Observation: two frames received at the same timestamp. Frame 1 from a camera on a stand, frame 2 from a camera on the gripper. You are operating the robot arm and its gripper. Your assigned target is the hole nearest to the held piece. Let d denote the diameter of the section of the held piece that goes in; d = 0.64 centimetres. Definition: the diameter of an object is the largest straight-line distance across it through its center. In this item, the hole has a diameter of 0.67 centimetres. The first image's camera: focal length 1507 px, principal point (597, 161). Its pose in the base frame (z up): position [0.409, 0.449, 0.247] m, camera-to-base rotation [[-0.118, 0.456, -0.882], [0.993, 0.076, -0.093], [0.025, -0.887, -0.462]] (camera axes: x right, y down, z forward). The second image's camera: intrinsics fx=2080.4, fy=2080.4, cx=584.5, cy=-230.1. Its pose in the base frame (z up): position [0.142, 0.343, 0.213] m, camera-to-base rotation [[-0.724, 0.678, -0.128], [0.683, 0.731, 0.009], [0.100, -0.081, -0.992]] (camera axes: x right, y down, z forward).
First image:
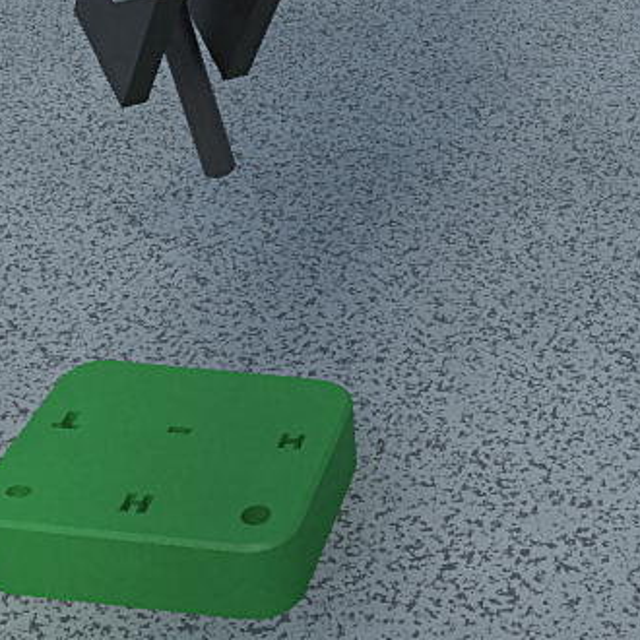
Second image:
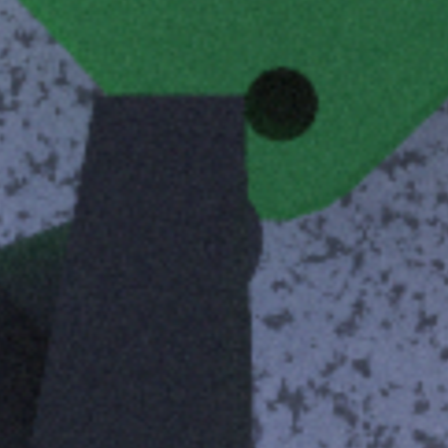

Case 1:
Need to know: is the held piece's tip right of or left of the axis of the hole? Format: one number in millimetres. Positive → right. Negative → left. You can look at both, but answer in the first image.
-0.1

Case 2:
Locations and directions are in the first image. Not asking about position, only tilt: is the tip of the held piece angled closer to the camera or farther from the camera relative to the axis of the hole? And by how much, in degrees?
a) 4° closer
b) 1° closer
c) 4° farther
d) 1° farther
c

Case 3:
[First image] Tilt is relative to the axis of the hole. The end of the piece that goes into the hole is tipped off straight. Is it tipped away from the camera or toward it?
away

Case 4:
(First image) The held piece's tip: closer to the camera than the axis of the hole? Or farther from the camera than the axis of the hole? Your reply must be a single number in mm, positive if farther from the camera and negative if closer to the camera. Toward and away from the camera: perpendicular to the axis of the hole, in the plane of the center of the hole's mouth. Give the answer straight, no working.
0.1

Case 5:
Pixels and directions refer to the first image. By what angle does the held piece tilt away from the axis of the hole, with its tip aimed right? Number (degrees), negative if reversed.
10

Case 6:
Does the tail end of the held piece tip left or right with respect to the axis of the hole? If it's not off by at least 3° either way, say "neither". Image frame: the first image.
left

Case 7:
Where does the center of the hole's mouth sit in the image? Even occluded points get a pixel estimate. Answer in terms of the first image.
(256, 515)

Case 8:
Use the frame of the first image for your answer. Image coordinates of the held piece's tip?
(220, 170)

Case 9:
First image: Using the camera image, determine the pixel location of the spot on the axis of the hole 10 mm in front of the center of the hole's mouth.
(252, 479)

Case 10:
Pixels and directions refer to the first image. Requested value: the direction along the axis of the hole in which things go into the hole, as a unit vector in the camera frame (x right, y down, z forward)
[-0.03, 0.89, 0.46]

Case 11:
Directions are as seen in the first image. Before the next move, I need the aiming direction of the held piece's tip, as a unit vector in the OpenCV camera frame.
[0.12, 0.82, 0.55]

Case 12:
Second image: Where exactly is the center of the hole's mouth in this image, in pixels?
(281, 104)

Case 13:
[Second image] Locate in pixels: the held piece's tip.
(201, 240)

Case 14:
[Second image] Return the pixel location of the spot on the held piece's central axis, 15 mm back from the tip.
(105, 288)

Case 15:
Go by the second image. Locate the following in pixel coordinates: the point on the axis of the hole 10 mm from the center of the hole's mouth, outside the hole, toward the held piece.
(275, 113)

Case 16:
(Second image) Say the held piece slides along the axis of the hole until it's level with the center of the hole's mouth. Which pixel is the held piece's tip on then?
(281, 103)

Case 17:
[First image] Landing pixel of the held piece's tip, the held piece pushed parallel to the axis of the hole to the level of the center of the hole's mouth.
(255, 514)
